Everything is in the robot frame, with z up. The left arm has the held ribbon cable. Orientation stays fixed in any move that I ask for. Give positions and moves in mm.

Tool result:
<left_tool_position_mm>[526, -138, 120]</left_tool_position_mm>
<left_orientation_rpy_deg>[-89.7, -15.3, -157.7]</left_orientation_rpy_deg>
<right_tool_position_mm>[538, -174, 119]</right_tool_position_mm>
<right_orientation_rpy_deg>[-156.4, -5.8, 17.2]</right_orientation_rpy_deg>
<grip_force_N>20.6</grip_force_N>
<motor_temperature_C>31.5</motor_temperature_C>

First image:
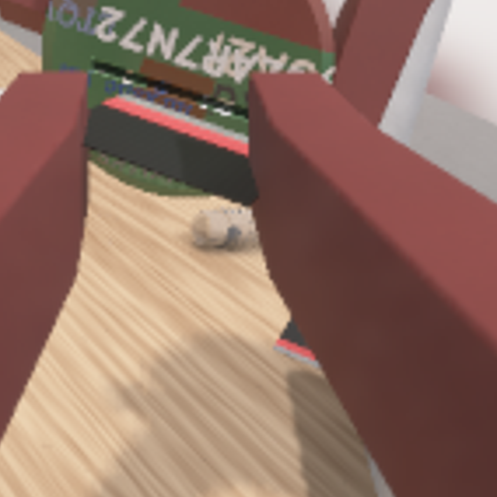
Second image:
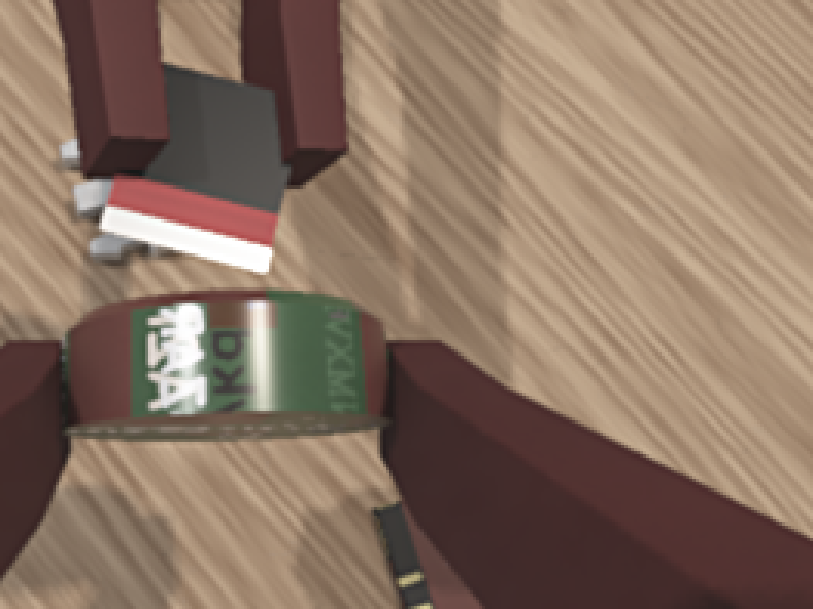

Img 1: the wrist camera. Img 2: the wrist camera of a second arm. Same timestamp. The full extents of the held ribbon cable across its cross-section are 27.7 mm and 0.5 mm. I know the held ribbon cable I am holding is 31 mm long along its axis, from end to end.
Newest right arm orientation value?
[-156.4, -5.8, 17.2]

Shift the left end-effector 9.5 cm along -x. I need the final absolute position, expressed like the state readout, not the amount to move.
[431, -138, 120]
